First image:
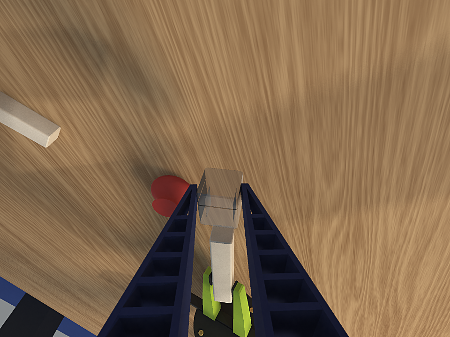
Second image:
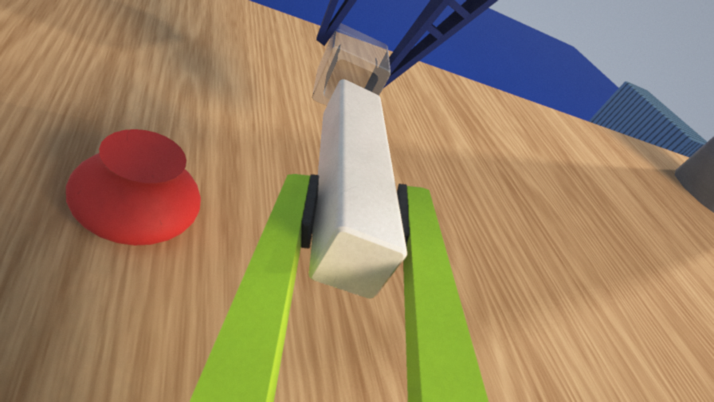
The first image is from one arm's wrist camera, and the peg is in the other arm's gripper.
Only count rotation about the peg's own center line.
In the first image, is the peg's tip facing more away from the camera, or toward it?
Toward

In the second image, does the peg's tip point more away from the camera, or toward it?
Away

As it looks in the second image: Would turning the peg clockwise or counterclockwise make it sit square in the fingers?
Counterclockwise

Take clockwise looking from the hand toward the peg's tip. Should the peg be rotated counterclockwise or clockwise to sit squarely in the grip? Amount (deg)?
Counterclockwise, 21°
